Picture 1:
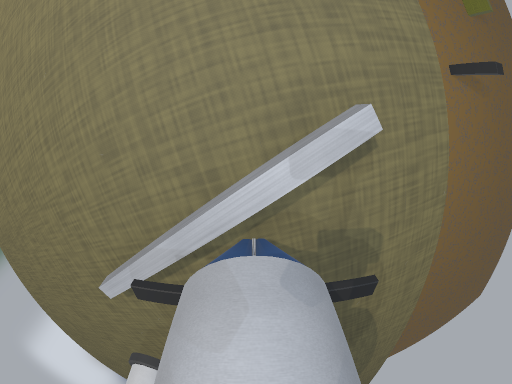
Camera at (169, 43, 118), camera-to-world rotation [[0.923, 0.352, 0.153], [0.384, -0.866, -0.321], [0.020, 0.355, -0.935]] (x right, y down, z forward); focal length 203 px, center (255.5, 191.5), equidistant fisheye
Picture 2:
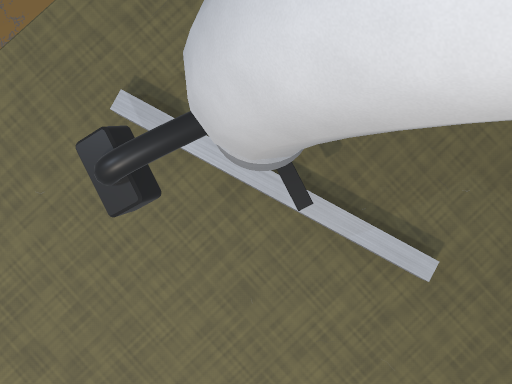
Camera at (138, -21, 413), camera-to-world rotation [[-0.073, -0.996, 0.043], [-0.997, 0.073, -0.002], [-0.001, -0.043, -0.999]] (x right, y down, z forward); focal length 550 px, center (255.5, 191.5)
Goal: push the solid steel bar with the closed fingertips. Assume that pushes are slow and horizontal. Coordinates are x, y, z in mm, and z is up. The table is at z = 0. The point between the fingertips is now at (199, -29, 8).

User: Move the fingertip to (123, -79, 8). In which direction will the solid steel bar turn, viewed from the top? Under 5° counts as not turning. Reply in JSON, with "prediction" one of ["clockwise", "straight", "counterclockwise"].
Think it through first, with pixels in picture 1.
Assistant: The push goes from (253, 243) to (139, 257).
In picture 1, it goes mostly left.
The center of mass is at (193, 231).
The push's line passes below the center of mass.
Pushing left, below the center of mass, turns it clockwise.
Answer: {"prediction": "clockwise"}
